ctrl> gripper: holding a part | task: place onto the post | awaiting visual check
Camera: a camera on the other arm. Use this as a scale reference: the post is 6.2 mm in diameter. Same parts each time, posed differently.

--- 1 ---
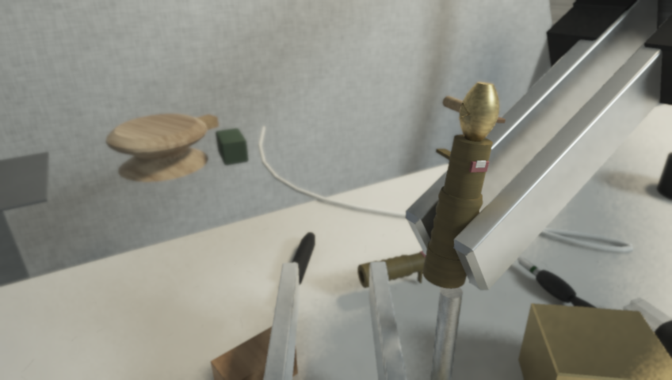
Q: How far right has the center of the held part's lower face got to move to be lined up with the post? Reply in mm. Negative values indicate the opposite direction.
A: +2

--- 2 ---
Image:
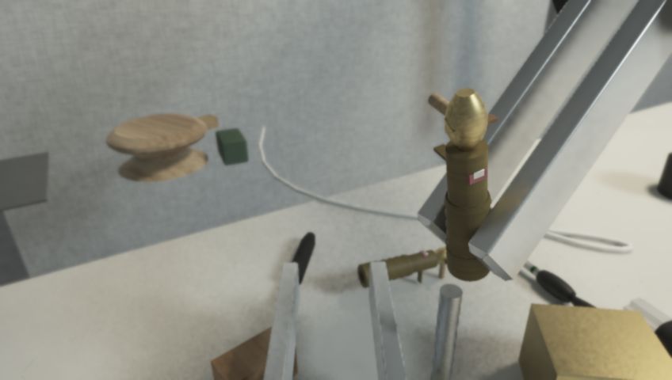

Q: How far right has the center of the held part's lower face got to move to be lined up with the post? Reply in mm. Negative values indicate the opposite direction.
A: -4

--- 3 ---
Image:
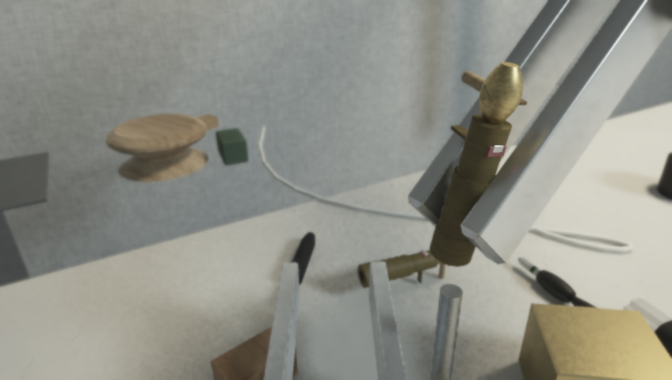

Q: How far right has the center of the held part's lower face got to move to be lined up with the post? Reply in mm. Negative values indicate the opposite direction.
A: +1

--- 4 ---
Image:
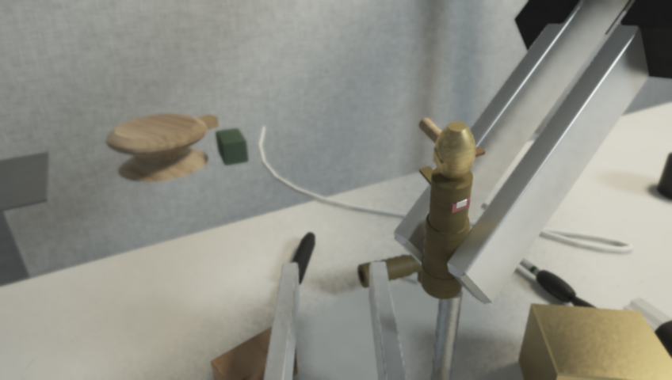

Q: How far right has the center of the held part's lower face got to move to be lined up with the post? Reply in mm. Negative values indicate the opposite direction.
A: +3

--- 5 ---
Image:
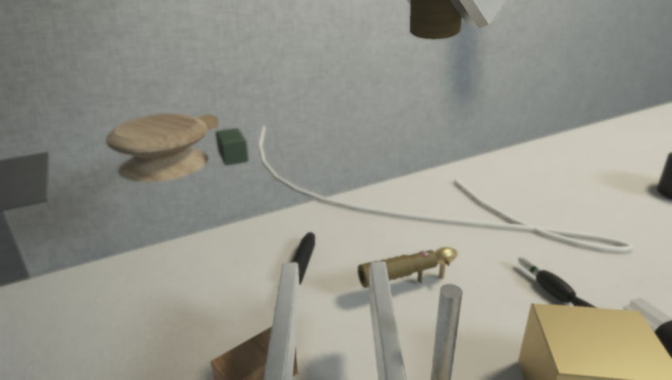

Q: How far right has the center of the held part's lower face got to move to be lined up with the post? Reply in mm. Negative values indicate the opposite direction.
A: +10

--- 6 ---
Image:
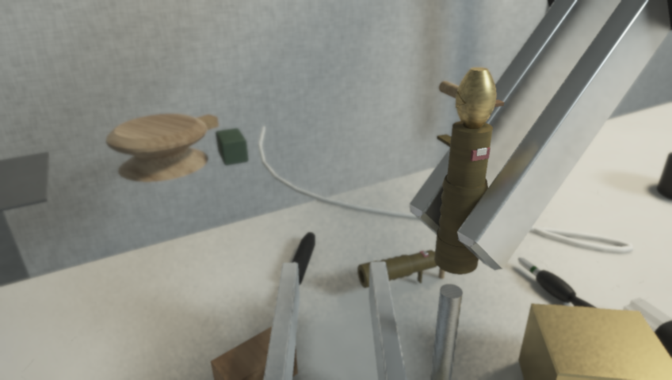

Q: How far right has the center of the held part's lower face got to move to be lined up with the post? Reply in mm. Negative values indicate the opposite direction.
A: 0

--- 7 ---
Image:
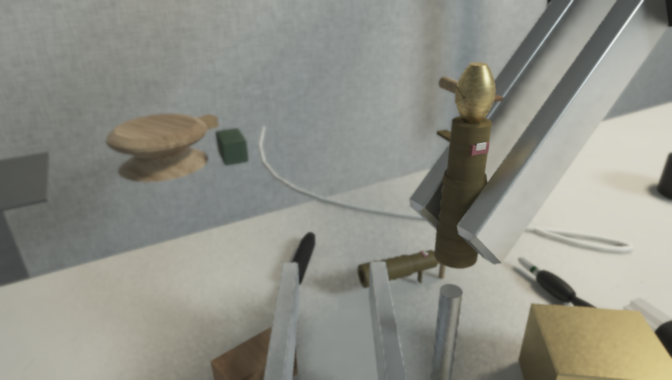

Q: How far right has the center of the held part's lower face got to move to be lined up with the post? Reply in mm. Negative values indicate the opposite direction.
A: 0

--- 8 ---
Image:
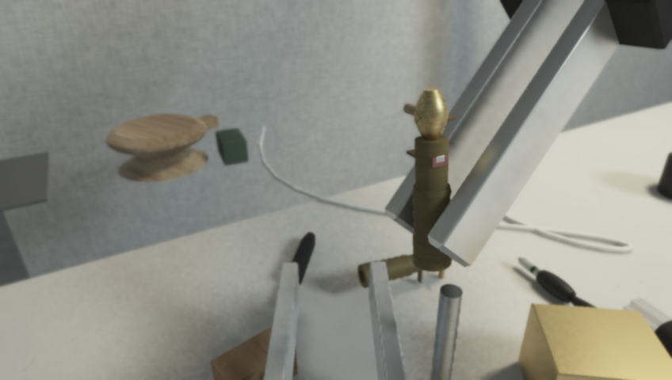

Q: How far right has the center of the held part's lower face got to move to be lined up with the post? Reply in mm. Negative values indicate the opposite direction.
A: +6
